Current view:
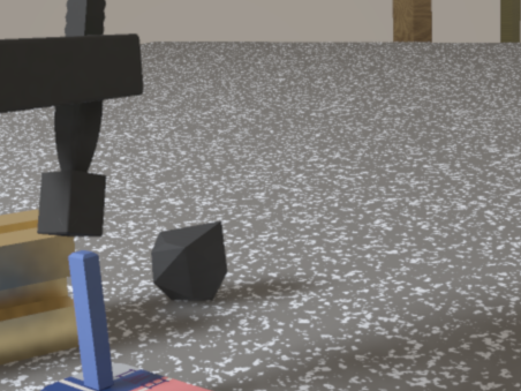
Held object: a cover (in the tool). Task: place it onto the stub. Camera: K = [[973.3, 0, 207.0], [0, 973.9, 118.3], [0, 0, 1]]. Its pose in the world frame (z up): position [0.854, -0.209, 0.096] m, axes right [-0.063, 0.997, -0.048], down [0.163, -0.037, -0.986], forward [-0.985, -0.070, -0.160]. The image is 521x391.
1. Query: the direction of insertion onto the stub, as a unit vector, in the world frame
[0.06, 0.06, -1.00]

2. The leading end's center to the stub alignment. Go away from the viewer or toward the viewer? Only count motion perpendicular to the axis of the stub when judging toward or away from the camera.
Toward

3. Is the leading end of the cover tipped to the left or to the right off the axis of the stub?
Left

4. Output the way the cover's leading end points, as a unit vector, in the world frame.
[0.34, -0.07, -0.94]

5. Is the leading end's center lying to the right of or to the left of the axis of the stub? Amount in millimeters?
Left, 2.4 mm

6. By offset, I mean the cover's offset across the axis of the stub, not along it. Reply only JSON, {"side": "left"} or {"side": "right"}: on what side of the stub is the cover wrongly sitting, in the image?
{"side": "left"}

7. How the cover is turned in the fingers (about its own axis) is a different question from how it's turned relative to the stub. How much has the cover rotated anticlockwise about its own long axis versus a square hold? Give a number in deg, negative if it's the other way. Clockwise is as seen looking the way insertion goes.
-12

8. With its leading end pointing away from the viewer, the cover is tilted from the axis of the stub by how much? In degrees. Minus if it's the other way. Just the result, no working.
-14

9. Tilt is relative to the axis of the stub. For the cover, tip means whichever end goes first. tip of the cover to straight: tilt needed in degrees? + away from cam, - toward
+14°

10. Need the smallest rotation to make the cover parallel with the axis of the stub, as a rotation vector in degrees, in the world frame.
[8, 16, 1]

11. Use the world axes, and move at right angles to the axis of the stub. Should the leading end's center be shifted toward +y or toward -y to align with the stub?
+y
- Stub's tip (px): (83,252)
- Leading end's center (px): (69,235)
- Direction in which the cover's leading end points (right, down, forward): [-0.05, 0.98, -0.18]
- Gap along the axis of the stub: 3.3 mm
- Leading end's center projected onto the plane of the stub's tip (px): (71,250)
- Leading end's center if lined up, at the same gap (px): (81,237)
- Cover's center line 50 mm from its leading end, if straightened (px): (41,6)
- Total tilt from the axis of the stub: 18°
